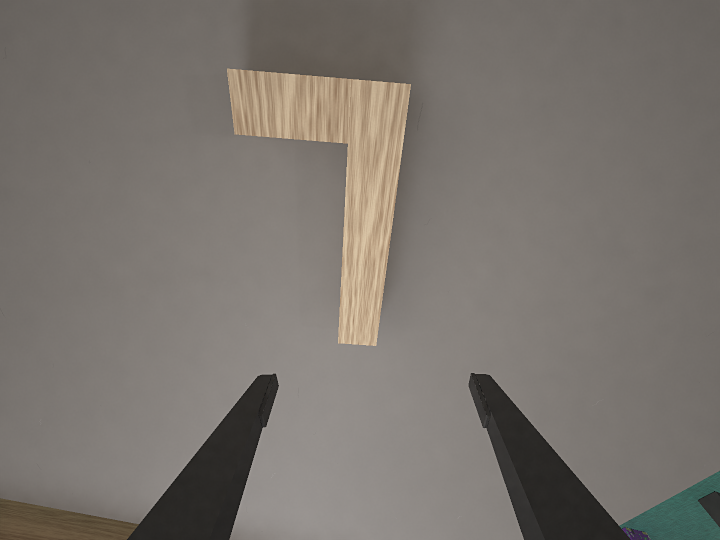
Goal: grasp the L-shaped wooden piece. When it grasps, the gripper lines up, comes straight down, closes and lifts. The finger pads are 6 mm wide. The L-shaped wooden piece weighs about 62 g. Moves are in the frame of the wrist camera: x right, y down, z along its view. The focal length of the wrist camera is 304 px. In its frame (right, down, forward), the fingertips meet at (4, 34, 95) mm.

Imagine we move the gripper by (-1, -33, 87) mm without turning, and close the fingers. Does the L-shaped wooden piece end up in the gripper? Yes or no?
Yes

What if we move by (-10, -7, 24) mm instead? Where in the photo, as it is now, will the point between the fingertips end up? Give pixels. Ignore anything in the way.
(343, 338)

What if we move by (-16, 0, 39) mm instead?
(332, 347)

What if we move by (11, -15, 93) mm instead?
(384, 301)

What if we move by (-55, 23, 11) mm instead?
(212, 433)

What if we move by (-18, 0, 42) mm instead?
(327, 346)

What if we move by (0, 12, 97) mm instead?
(366, 342)

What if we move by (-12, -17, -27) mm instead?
(323, 345)
